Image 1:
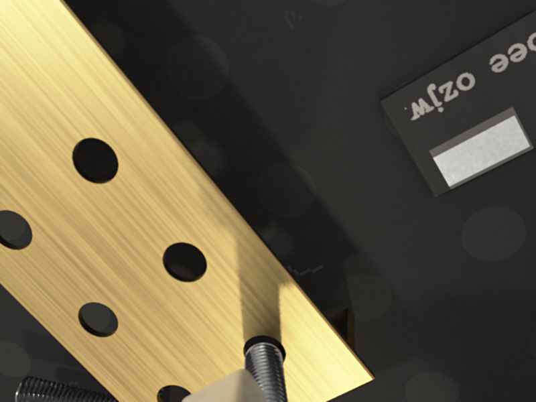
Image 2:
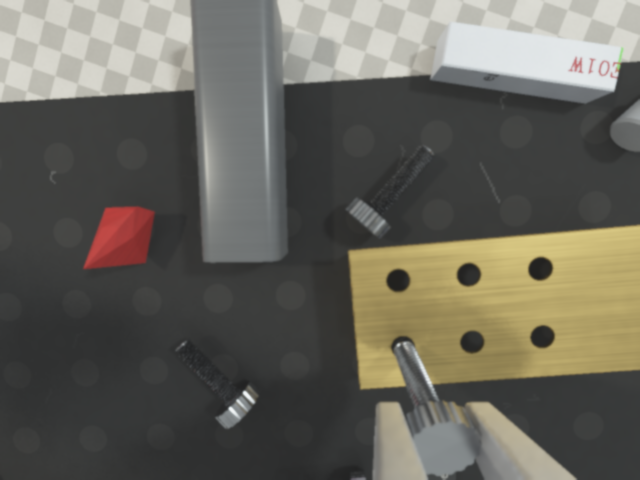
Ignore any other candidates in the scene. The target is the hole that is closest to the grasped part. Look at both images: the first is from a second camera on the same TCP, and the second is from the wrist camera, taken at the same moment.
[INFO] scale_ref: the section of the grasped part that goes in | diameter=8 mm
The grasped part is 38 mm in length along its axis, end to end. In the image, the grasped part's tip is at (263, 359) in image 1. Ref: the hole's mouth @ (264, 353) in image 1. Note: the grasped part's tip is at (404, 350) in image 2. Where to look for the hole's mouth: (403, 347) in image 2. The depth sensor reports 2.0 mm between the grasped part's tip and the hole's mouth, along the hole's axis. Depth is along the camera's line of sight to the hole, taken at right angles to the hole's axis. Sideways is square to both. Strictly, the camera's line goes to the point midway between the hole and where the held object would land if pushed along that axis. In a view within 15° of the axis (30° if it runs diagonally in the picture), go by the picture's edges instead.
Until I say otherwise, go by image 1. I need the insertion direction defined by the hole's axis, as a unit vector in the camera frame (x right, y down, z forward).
[0.15, -0.39, 0.91]

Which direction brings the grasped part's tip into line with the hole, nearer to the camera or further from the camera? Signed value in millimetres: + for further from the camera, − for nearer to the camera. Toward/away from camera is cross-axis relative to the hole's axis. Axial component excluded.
0

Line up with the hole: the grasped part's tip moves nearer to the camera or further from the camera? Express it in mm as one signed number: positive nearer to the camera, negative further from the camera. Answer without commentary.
0

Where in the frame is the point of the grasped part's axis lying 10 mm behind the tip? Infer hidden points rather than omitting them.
(265, 387)

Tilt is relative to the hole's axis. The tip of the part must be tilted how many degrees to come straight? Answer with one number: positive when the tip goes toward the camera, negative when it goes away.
+12°

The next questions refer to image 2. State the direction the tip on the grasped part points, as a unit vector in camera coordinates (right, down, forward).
[-0.01, -0.33, 0.94]

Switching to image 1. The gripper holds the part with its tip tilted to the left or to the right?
The tip is tilted to the left.

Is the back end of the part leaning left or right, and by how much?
Right, 9°

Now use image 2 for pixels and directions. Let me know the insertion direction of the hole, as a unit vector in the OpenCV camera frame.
[0.03, -0.09, 1.00]

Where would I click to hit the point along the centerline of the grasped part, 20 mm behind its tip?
(421, 392)

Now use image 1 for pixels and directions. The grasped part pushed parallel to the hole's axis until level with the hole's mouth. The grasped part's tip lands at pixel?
(265, 352)

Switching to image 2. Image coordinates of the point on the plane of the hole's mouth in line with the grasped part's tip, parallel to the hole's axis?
(403, 347)

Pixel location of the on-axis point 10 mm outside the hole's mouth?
(409, 359)

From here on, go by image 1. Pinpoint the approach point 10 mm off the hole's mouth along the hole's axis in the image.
(256, 387)
